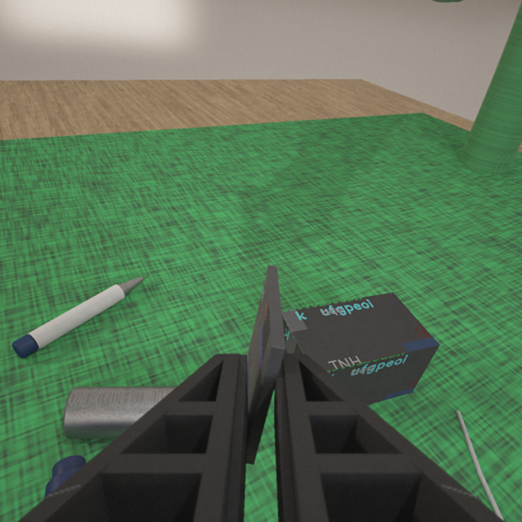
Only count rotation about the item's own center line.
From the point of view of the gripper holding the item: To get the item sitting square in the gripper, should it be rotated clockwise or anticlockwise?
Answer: Anticlockwise
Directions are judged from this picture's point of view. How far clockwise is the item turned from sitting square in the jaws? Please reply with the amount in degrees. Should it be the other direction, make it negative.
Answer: 11.6
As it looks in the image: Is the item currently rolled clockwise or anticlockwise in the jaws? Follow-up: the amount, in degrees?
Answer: Clockwise, 11.6°
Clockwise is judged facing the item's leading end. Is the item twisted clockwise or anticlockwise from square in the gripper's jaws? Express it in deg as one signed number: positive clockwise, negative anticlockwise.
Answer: -11.6
